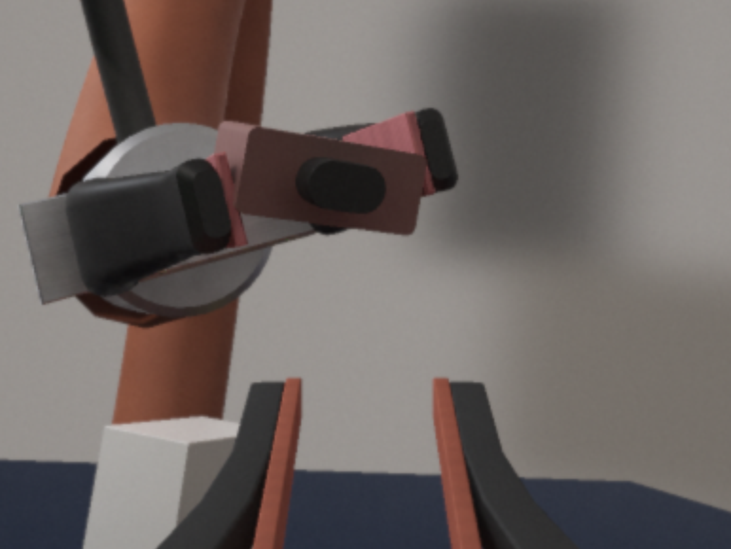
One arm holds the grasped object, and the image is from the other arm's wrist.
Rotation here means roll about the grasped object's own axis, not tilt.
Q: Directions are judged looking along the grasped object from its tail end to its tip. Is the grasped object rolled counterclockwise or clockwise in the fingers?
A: Counterclockwise

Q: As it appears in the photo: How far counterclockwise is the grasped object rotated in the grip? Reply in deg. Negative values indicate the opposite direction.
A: -21

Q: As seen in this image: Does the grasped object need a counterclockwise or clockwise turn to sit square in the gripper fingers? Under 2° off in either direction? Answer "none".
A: Counterclockwise

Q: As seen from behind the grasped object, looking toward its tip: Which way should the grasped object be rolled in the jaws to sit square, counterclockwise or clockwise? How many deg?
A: Clockwise, 21°
